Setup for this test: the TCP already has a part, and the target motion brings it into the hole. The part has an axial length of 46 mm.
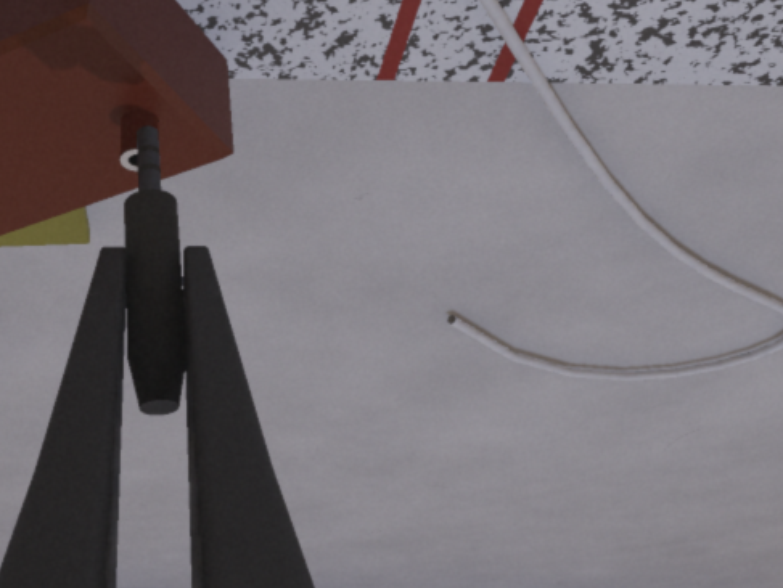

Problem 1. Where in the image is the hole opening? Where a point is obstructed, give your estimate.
(139, 160)

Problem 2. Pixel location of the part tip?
(147, 130)

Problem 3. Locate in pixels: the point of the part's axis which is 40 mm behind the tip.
(157, 367)

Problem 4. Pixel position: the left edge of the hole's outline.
(127, 160)

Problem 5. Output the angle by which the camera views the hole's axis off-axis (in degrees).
56°

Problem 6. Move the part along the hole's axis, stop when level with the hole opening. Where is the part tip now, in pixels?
(147, 125)

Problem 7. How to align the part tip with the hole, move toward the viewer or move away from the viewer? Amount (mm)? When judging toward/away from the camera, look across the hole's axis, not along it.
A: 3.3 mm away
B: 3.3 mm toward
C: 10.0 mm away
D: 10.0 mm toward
C

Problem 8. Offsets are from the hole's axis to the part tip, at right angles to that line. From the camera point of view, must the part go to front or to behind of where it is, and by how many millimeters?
To behind, 10.0 mm

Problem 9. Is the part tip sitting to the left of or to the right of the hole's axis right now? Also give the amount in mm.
Right, 1.3 mm

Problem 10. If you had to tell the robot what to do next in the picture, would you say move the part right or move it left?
I'd say move it left.

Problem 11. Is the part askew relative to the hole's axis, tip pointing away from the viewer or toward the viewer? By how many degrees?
Away, 1°

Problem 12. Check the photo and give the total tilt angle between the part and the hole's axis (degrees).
2°
